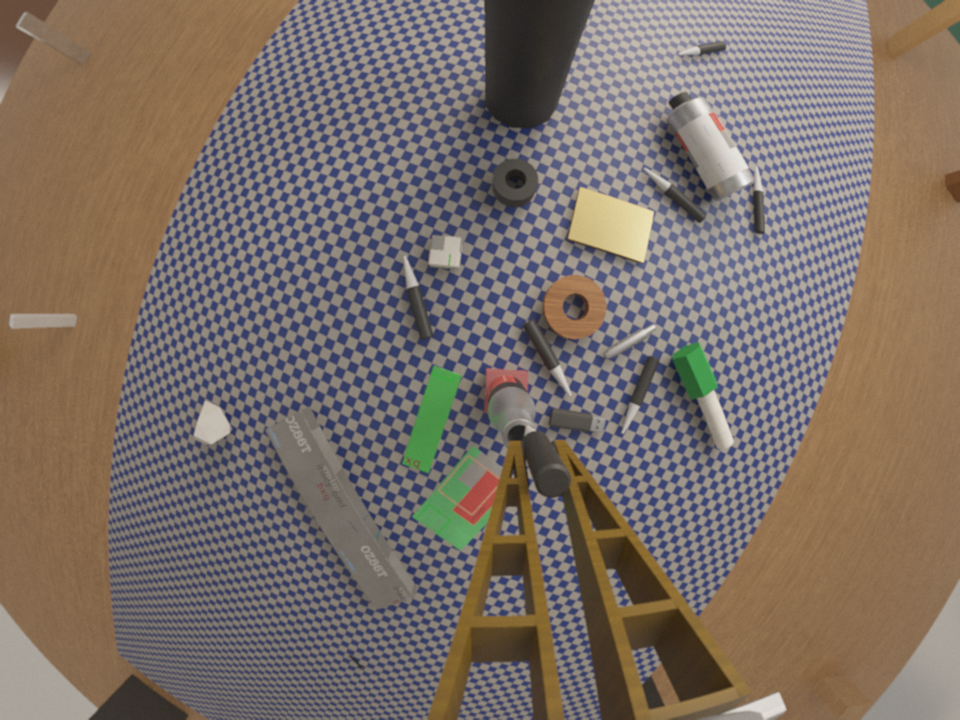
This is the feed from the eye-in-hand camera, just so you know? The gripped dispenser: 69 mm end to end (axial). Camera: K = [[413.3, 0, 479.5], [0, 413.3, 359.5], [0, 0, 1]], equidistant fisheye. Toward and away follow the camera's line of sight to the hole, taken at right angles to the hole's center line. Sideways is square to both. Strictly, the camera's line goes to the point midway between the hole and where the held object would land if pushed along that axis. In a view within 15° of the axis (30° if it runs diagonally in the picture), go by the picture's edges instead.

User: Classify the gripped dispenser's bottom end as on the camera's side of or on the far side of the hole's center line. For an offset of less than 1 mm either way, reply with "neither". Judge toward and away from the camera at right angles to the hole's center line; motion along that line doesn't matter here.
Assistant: Camera's side
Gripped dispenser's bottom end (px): x=527, y=427
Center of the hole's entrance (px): x=519, y=436
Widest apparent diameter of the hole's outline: 25 px
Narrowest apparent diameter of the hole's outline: 24 px
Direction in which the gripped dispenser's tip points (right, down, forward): [0.00, -0.08, 1.00]
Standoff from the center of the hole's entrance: 0.2 mm
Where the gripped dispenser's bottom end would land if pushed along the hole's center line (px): x=527, y=427
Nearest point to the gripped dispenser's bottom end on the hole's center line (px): x=519, y=436
